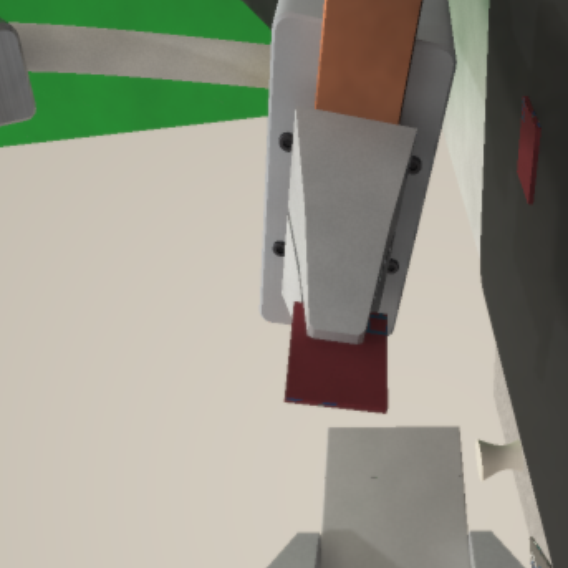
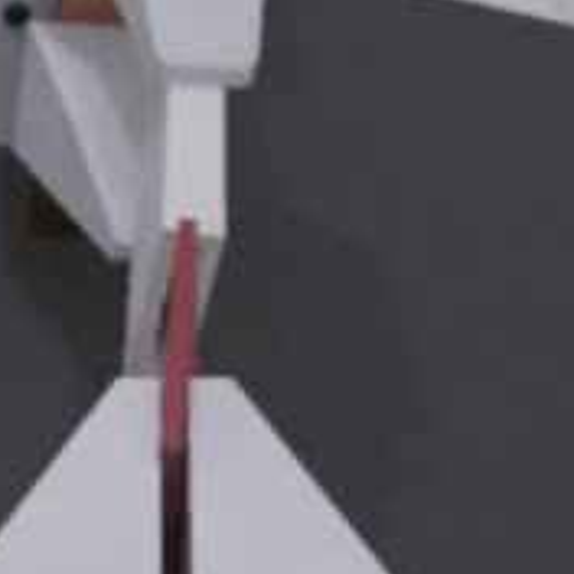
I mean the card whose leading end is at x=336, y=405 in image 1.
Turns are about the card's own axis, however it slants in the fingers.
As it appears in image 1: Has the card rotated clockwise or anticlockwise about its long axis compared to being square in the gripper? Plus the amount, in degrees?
0.0°

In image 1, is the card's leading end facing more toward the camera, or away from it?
toward
